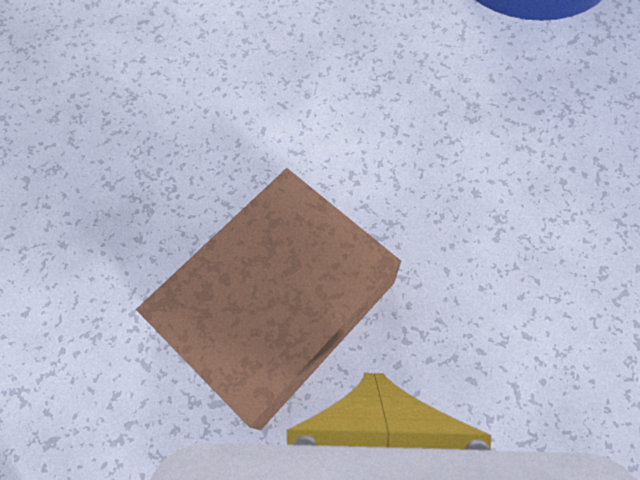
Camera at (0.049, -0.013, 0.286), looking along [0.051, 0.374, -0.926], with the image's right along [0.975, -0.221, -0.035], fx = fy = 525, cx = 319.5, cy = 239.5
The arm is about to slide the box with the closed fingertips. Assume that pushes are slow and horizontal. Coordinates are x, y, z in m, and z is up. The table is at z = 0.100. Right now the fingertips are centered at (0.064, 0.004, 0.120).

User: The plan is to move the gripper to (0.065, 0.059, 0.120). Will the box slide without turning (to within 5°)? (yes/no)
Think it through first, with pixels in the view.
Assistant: The push goes from (373, 382) to (335, 223).
In the view, it goes mostly up.
The center of mass is at (274, 295). Projected to the push's height, it's at (271, 288).
The push's line passes right of the center of mass.
Pushing up, right of the center of mass, turns it counterclockwise.
Answer: no
